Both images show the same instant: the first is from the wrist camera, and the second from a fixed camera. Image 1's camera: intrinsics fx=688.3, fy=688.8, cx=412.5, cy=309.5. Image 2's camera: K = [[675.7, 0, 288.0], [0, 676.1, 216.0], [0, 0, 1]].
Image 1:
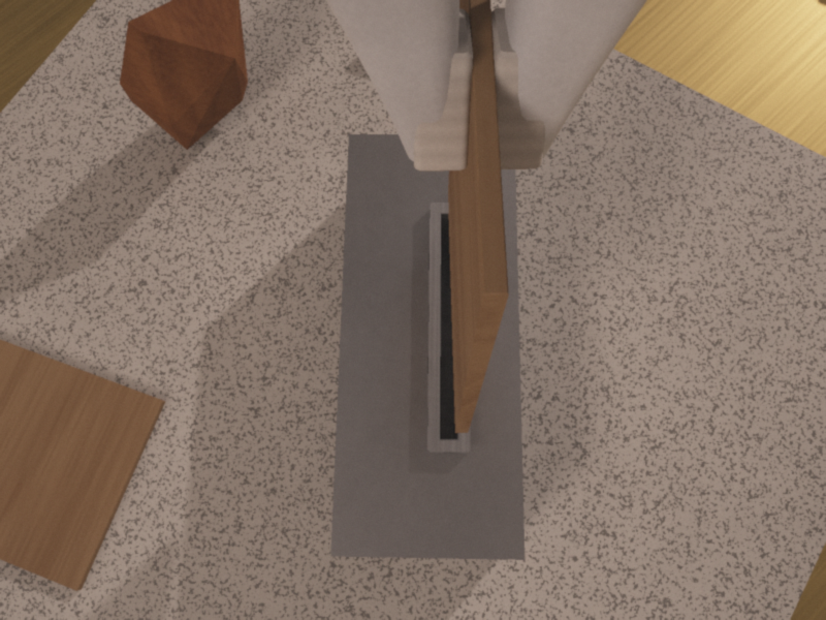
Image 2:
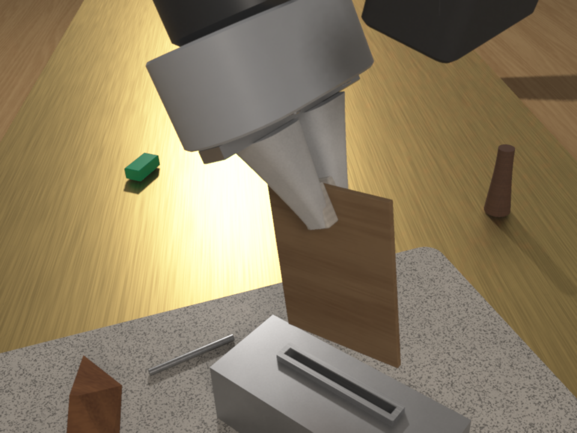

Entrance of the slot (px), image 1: x=449, y=321
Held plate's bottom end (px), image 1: x=457, y=304
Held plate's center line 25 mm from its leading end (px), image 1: x=461, y=262
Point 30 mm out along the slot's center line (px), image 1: x=453, y=292
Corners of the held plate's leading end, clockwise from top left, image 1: x=448, y=191, x=459, y=191, x=468, y=432, x=455, y=433
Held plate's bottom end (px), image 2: x=341, y=343
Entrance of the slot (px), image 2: x=337, y=378
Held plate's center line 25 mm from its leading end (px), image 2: x=337, y=302
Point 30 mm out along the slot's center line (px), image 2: x=337, y=334
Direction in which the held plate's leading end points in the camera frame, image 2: [0.12, 0.86, 0.50]
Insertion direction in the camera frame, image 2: [0.04, 0.83, 0.55]
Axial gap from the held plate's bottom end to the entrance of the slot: 24 mm
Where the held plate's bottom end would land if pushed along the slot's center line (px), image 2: x=341, y=378
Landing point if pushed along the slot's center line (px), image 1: x=453, y=326
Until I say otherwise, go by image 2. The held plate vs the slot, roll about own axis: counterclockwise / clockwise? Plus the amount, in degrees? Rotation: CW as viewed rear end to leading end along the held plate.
1.5° counterclockwise
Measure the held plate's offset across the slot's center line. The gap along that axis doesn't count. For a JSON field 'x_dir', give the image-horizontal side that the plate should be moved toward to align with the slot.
left
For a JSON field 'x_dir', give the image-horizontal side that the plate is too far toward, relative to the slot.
right
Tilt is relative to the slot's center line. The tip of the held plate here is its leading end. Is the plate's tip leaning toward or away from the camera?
It's leaning toward the camera.
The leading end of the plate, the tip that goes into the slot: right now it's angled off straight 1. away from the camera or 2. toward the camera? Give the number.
2
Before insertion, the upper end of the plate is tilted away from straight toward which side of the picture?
Left
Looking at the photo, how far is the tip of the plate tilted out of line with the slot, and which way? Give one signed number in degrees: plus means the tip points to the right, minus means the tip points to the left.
4.9°
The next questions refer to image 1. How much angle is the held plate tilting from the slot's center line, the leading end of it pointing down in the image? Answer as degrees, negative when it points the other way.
5.8
